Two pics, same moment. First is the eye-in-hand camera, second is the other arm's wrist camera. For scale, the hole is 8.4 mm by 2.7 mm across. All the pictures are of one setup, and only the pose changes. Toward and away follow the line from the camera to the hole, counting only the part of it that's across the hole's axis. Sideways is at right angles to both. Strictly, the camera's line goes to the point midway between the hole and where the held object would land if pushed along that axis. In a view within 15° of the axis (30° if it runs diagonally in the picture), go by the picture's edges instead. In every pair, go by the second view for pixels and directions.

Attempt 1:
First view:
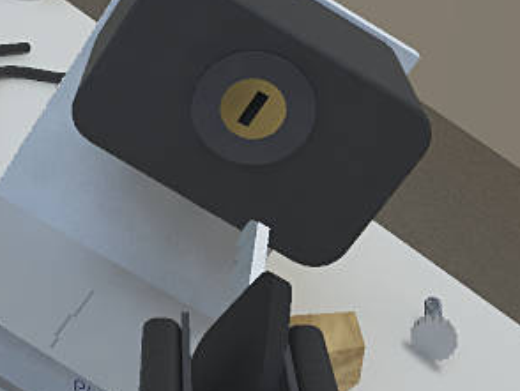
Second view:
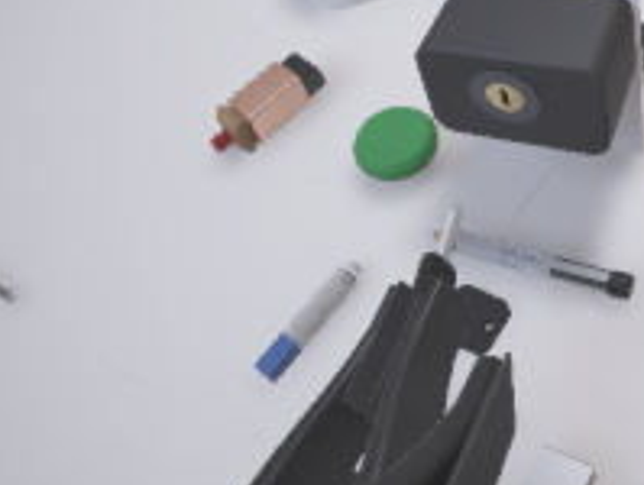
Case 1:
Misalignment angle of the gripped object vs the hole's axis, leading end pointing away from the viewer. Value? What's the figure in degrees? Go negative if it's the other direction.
-12.7
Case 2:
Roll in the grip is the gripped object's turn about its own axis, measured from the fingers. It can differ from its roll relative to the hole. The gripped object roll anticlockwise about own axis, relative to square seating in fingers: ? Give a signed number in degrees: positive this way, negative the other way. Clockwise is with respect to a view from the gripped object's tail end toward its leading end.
-27.8
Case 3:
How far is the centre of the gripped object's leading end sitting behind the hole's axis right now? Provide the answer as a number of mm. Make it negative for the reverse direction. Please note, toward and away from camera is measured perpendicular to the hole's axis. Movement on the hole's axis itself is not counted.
2.4
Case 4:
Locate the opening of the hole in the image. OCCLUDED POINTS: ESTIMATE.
(504,97)

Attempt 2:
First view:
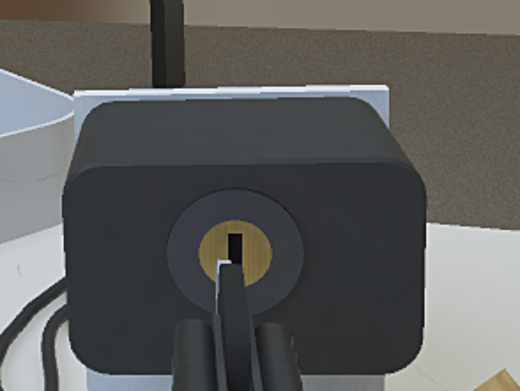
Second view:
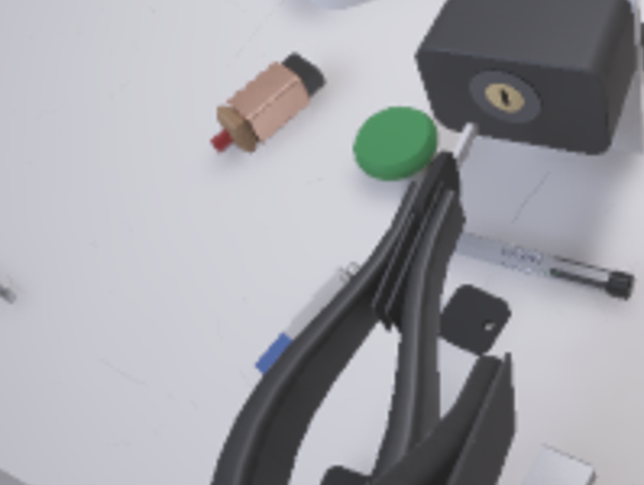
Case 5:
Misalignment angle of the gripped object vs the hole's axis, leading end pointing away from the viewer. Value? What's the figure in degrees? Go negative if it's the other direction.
0.9
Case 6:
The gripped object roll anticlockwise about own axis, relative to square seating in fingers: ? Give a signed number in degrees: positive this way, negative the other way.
0.0
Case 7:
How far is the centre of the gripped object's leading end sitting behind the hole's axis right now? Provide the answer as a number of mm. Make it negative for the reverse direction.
-3.3
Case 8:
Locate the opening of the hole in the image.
(504,97)

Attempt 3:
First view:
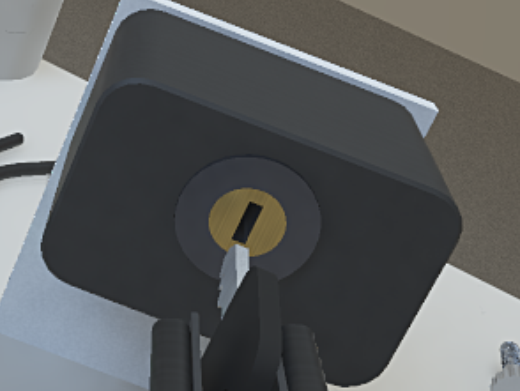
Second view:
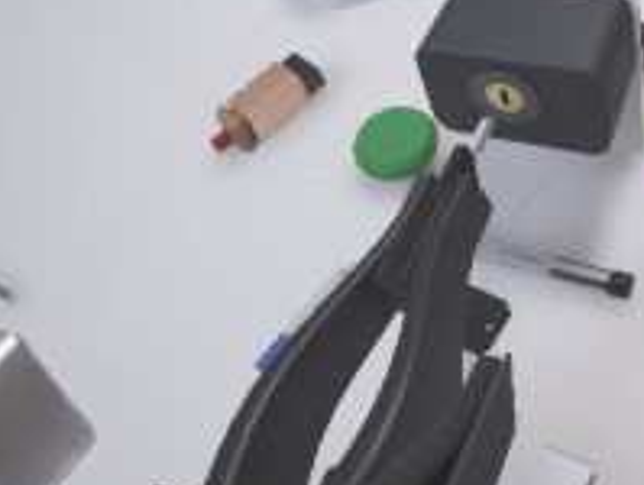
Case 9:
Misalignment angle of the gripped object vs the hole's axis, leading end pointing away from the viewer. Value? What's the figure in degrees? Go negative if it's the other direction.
-0.8
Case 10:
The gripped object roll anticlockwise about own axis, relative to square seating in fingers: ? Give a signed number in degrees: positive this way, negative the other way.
-21.3
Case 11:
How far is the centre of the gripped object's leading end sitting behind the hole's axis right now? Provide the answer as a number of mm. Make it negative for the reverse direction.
2.7
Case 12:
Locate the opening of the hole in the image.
(504,97)

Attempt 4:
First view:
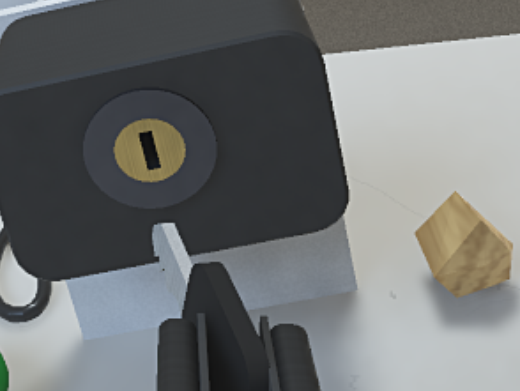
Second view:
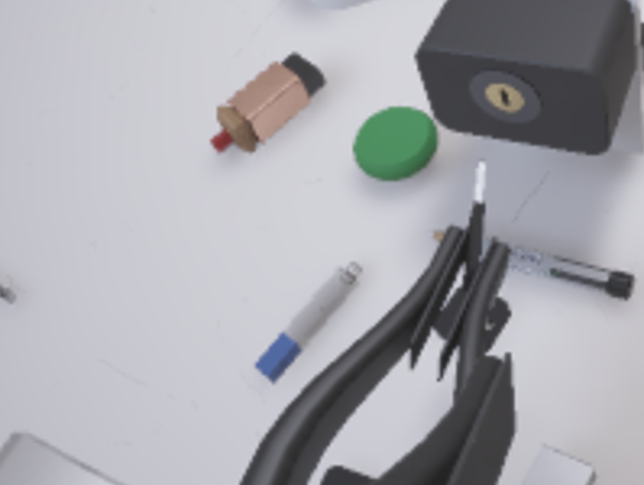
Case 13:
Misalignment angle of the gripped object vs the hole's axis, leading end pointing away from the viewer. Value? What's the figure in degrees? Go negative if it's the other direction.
-5.0
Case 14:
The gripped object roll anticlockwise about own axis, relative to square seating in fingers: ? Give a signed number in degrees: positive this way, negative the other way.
-6.9
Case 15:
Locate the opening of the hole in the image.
(504,97)

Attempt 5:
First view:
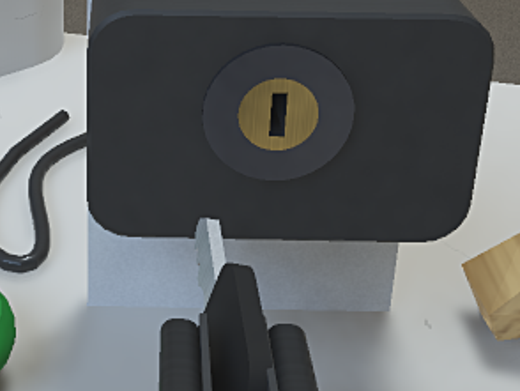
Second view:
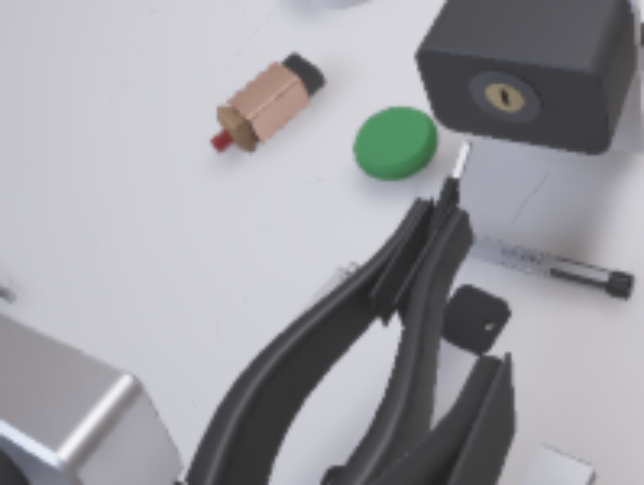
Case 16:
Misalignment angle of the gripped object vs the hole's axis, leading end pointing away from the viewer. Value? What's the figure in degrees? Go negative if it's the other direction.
-6.8
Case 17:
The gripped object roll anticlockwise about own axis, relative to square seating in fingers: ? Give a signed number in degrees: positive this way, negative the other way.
-13.7
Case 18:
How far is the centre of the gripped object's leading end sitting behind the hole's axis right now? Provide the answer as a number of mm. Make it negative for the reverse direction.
19.9
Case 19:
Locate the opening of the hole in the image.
(504,97)
